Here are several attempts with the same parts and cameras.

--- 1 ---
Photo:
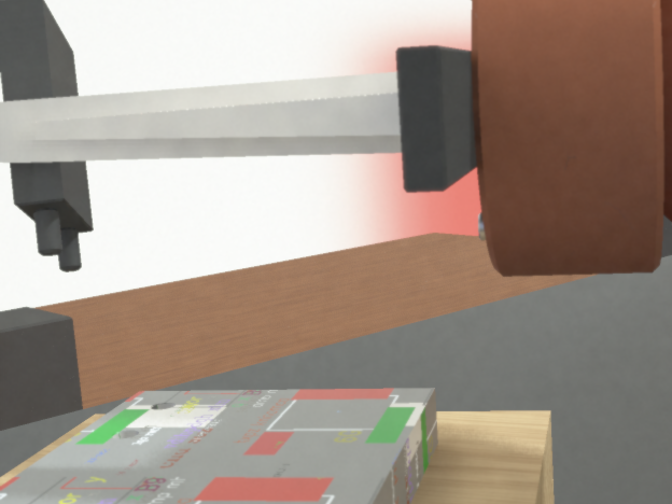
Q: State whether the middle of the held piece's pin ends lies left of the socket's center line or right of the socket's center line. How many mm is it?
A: Left, 13 mm
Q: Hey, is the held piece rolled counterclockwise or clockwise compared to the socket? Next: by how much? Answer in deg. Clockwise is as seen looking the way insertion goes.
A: Counterclockwise, 17°
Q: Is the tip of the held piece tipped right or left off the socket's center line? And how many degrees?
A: 0°
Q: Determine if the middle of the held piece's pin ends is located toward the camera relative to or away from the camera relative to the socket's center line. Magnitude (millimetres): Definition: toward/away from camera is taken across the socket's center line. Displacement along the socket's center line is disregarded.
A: Away, 5 mm
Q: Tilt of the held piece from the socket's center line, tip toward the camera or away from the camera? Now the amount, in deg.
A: Toward, 19°
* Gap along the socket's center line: 33 mm

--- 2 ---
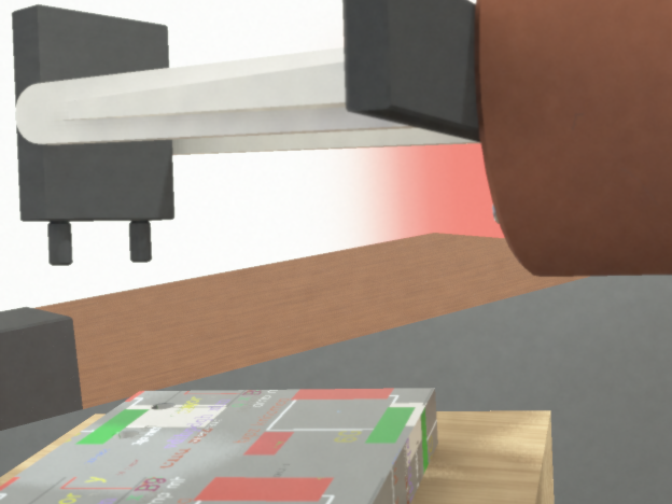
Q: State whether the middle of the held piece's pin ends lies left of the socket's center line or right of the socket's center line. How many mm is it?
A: Left, 5 mm
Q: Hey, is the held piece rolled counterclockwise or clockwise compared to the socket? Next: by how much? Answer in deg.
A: Clockwise, 30°
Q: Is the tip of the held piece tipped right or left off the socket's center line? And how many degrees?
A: Left, 4°
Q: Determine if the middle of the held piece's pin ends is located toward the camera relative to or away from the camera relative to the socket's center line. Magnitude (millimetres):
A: Away, 7 mm
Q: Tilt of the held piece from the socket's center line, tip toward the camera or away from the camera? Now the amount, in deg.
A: Toward, 7°
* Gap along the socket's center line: 31 mm

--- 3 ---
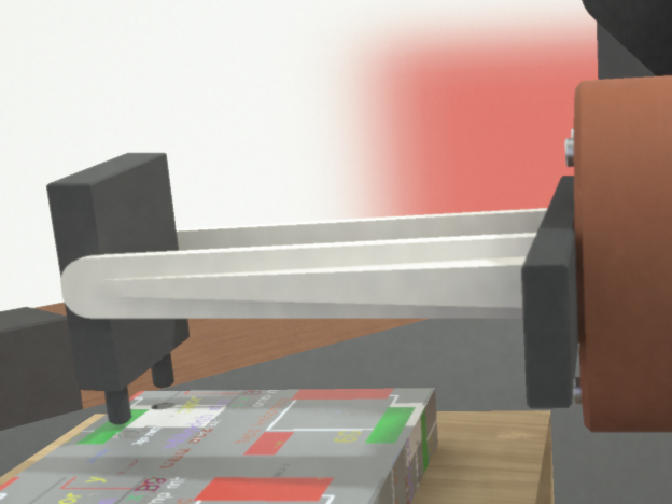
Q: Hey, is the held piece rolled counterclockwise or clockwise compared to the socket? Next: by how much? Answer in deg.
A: Clockwise, 5°
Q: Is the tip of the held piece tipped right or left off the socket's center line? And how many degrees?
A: Right, 2°
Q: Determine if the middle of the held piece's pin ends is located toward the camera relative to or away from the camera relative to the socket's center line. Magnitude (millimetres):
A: Away, 6 mm
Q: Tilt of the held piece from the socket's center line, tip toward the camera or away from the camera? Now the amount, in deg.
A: Away, 7°
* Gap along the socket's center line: 2 mm

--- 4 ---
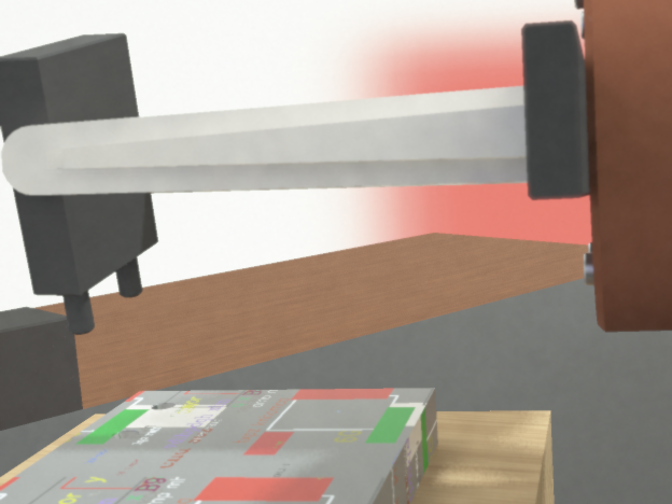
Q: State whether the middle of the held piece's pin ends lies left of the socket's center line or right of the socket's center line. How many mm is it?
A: Left, 5 mm
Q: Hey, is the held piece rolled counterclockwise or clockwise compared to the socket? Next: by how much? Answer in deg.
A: Clockwise, 4°
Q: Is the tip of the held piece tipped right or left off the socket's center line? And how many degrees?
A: Right, 3°
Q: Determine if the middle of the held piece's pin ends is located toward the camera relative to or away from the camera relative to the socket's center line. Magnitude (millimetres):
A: Toward, 12 mm
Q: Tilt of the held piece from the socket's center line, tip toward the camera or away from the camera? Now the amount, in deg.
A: Away, 9°
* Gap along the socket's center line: 25 mm

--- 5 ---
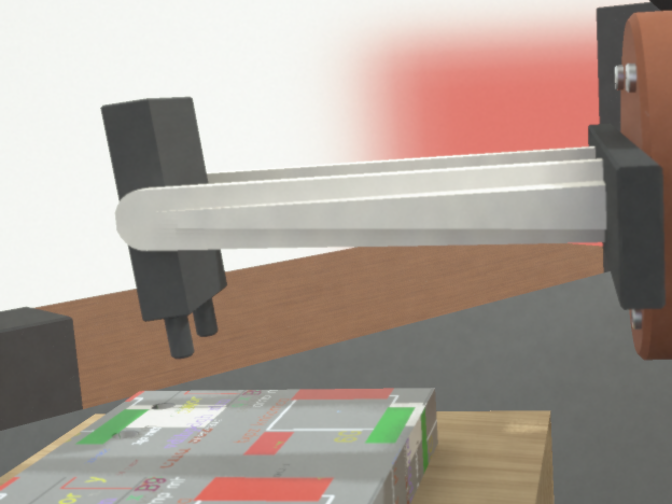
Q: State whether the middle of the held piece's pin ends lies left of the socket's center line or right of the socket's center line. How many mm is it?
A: Right, 11 mm
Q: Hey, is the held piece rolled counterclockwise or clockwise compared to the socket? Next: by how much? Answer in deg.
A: Counterclockwise, 6°
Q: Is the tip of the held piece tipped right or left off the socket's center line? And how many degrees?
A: Right, 5°
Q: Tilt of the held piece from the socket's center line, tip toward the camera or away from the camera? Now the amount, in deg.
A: Toward, 2°
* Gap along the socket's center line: 14 mm

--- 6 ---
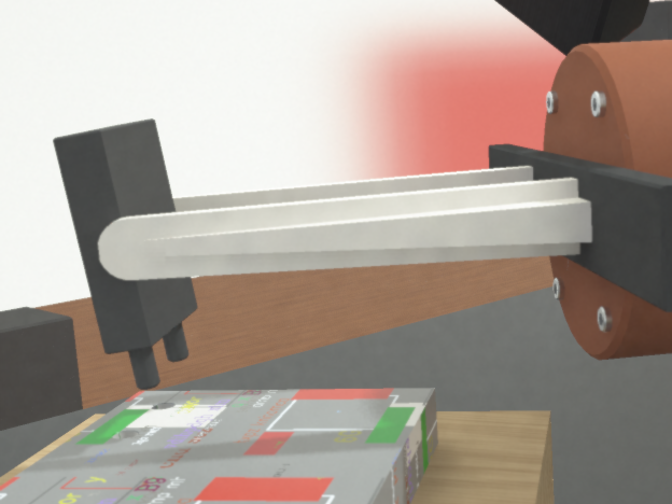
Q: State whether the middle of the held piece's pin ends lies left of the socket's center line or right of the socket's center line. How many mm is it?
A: Right, 5 mm
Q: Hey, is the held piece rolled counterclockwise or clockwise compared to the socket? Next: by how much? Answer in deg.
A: Counterclockwise, 4°
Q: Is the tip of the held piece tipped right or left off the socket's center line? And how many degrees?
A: Right, 7°
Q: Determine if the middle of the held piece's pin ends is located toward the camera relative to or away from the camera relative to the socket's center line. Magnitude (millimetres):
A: Toward, 2 mm
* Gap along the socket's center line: 10 mm

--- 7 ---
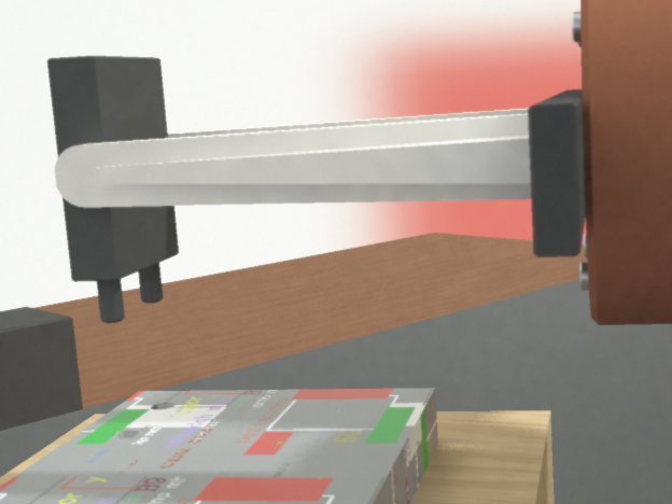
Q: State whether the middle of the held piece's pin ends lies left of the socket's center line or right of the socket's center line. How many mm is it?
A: 0 mm
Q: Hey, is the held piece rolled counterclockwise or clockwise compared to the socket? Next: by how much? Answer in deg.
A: 0°
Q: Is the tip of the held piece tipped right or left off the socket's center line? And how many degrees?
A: 0°
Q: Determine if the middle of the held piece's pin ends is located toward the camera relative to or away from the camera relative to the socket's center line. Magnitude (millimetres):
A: 0 mm
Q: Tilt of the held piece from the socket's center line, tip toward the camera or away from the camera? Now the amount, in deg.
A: 0°
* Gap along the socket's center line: 22 mm

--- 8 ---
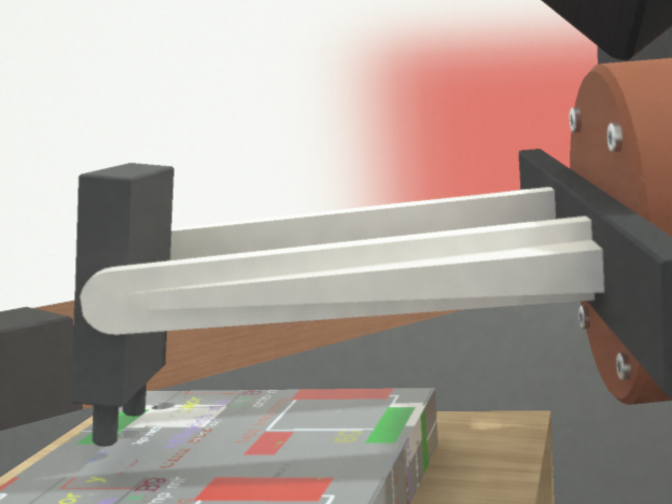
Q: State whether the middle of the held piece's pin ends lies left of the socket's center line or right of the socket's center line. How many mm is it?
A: Left, 5 mm
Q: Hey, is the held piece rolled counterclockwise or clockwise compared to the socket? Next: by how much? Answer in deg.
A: Counterclockwise, 8°
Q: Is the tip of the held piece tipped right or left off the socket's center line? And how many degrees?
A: Left, 8°
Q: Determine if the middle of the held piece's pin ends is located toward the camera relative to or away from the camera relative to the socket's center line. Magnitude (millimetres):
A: Toward, 11 mm
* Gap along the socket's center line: 2 mm
